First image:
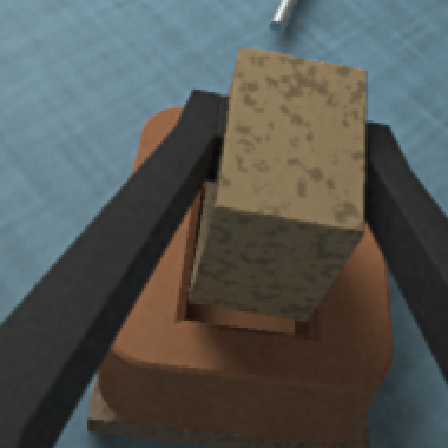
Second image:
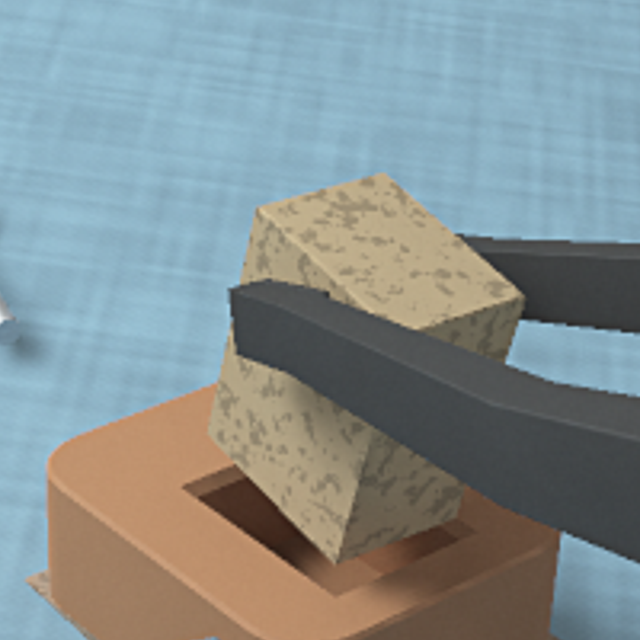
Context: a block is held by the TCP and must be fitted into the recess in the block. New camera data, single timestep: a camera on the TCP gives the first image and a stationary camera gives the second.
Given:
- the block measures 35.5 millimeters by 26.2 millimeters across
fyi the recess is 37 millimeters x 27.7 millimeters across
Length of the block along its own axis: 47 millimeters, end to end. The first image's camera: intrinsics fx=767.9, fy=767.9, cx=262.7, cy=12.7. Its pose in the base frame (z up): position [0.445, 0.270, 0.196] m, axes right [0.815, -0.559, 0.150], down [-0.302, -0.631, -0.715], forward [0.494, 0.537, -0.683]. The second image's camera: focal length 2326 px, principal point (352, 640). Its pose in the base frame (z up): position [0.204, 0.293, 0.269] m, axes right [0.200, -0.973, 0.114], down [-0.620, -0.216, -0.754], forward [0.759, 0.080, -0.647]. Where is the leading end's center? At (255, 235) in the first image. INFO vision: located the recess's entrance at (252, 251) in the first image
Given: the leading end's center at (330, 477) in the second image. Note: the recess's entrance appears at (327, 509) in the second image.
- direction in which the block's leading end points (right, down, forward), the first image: [-0.18, 0.63, 0.75]
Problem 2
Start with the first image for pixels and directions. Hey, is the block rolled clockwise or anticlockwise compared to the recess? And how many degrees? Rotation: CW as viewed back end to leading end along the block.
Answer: clockwise, 1°
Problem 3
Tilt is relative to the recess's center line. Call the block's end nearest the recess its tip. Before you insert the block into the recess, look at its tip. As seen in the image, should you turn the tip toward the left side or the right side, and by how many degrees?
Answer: The right side, 4 degrees
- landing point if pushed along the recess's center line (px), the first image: (251, 252)
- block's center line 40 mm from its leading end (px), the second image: (382, 285)
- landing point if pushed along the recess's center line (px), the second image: (328, 510)
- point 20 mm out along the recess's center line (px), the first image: (265, 197)
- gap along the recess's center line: 6.6 mm
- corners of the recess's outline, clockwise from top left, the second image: (195, 487), (319, 437), (461, 530), (336, 587)
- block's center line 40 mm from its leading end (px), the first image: (290, 150)
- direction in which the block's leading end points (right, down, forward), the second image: [-0.21, 0.70, 0.68]
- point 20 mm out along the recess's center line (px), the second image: (333, 407)
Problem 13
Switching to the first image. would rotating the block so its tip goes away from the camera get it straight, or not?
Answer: no
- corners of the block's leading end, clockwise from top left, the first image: (211, 158), (315, 177), (306, 322), (187, 302)
